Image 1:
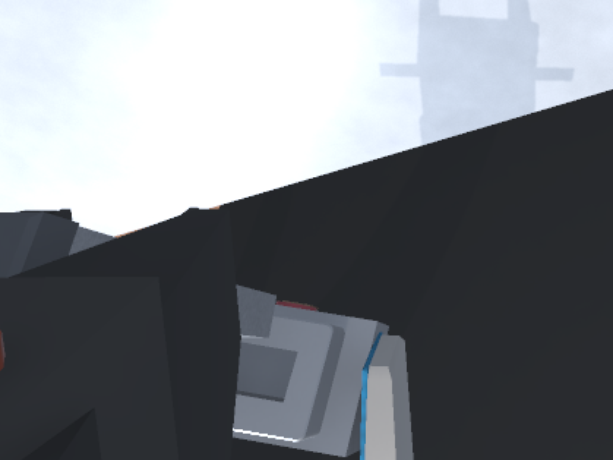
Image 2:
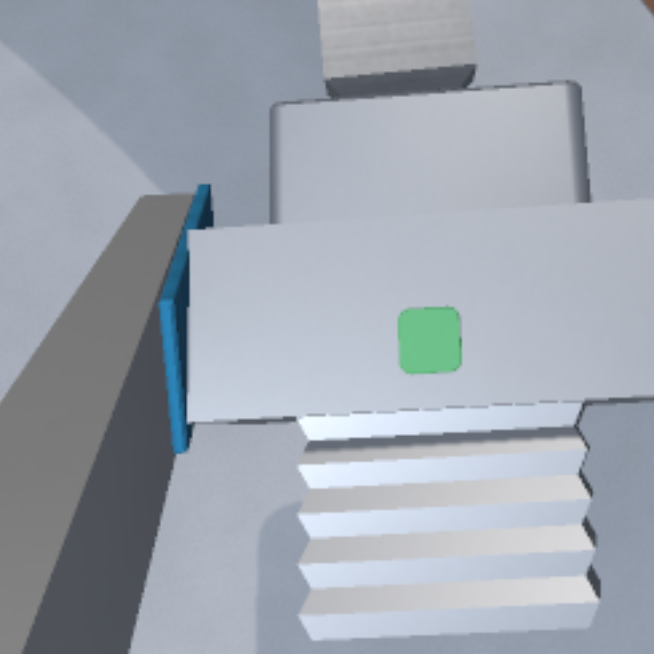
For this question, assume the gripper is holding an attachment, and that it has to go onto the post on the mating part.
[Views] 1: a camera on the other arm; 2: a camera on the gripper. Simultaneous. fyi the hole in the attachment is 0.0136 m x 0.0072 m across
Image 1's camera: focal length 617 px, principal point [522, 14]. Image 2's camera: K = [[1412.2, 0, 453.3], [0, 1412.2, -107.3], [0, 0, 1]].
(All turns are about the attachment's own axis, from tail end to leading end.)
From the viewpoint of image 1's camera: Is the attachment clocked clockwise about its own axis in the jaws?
yes
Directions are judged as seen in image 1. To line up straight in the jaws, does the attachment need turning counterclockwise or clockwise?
counterclockwise
